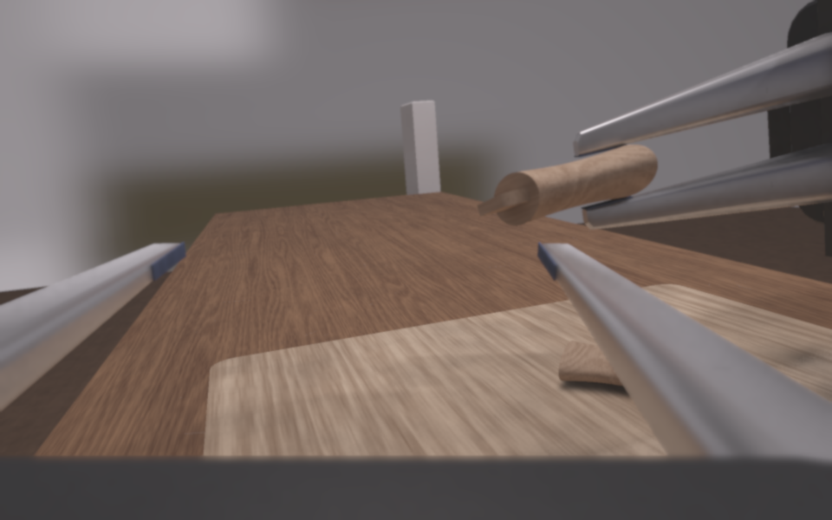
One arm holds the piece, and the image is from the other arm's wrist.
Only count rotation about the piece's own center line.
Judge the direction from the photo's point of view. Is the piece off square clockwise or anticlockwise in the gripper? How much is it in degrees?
14° anticlockwise

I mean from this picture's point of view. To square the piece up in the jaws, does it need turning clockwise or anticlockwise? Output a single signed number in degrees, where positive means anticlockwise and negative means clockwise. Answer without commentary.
-14

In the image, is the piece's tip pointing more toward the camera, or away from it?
Toward

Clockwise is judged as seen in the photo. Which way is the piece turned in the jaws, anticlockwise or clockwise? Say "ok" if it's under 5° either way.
Anticlockwise
